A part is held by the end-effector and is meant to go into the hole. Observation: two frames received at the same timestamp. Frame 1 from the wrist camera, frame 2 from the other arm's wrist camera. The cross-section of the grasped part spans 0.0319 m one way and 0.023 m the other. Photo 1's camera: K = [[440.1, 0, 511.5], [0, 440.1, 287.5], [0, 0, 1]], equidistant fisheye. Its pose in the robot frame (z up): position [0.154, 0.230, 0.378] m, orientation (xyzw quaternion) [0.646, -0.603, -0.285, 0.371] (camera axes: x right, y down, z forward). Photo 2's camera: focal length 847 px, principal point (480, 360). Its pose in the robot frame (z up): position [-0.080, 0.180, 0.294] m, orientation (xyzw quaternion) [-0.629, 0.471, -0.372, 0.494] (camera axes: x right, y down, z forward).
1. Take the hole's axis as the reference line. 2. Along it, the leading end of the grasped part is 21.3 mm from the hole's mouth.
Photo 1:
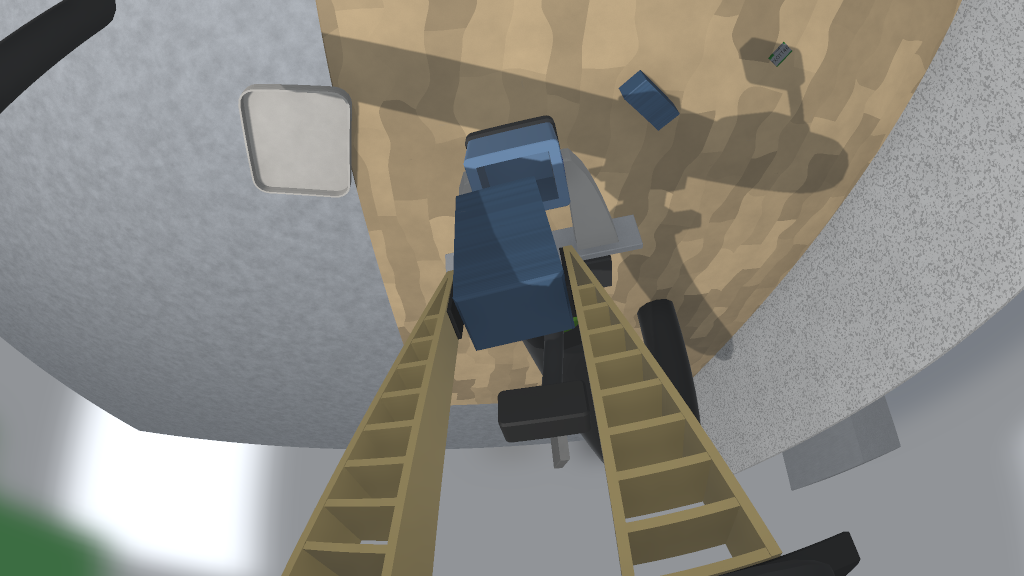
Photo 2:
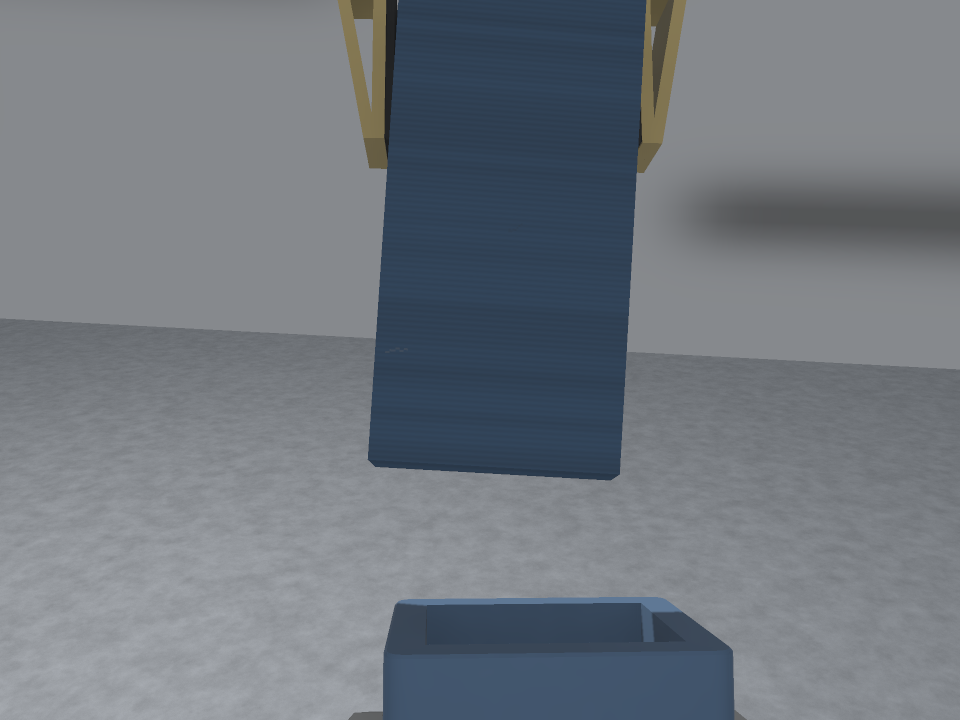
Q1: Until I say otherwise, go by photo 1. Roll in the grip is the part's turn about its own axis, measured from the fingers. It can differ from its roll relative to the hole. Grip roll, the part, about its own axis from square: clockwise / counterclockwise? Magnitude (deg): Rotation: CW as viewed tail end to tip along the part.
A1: 0°
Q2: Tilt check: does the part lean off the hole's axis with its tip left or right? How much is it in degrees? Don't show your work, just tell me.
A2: Left, 4°
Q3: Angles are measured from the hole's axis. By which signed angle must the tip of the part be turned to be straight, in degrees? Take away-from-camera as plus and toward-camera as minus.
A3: +2°
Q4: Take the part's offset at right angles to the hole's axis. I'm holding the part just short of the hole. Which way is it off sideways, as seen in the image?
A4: Left.
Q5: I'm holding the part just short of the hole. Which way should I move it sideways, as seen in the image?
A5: Right.
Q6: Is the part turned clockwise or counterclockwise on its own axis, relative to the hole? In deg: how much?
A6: 0°
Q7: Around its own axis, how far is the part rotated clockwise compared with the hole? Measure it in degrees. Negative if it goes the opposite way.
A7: 0
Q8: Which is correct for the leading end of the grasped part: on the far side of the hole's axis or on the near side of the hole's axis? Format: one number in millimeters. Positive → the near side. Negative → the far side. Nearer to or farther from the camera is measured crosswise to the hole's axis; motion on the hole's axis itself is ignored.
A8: -1.7
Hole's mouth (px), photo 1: (518, 183)
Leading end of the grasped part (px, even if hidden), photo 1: (501, 208)
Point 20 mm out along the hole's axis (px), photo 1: (520, 203)
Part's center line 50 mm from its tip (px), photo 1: (513, 286)
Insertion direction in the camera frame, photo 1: [-0.02, -0.61, 0.79]
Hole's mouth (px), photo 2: (544, 621)
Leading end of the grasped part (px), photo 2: (488, 466)
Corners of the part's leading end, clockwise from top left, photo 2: (385, 453), (582, 465), (610, 480), (375, 466)
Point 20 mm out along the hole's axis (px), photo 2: (543, 475)
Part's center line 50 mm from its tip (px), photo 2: (510, 112)
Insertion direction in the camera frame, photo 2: [0.00, 1.00, -0.08]
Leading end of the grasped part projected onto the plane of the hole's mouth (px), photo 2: (488, 622)
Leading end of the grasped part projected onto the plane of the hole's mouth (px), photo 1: (501, 187)
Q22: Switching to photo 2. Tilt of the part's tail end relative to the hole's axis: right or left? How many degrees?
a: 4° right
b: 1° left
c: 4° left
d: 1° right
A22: a
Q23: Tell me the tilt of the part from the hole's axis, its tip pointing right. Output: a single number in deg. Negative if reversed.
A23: -4
